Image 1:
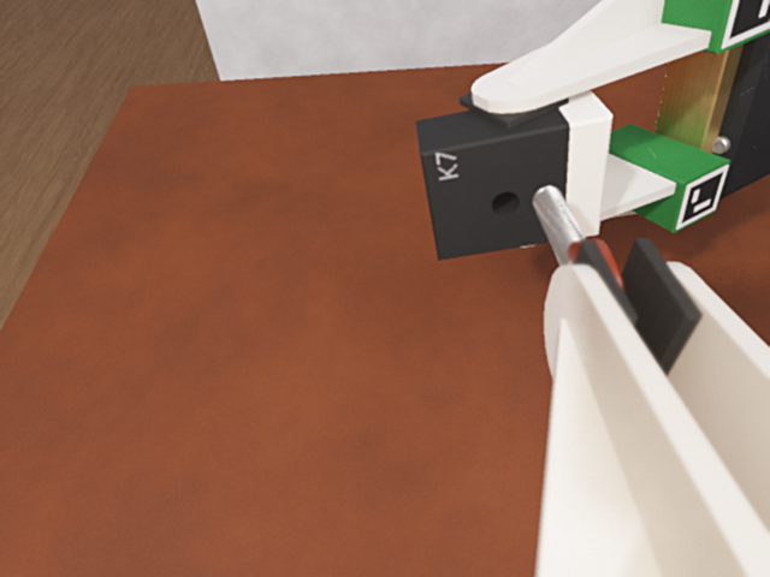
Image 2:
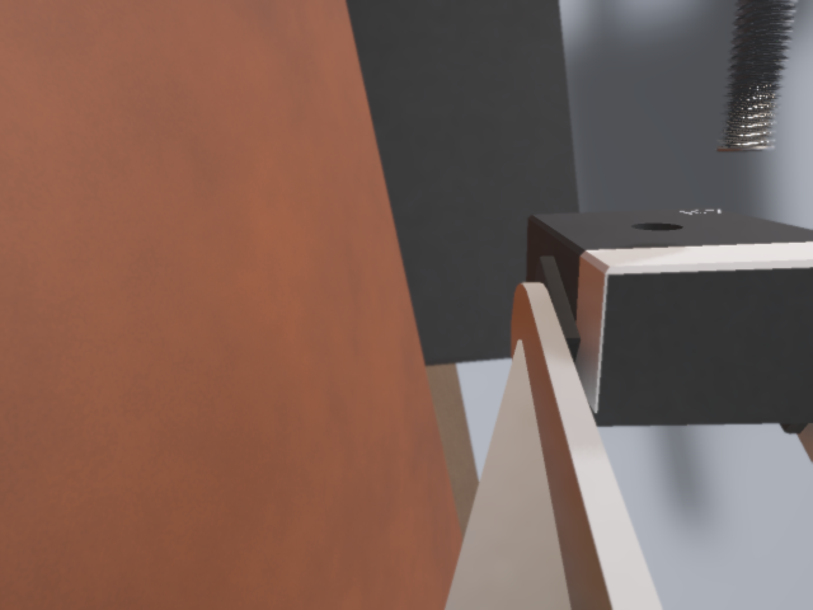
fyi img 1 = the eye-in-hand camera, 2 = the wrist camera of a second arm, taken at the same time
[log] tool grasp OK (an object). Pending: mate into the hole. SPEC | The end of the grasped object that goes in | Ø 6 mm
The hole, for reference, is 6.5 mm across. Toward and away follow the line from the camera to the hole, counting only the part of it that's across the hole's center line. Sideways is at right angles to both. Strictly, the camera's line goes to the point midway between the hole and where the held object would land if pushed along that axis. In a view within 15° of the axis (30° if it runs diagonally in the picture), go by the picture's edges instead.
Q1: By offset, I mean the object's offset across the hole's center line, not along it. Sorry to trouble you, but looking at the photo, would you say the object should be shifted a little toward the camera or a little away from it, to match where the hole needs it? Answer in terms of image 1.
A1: away
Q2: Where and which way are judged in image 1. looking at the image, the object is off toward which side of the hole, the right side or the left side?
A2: the right side
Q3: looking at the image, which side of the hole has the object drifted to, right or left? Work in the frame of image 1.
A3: right
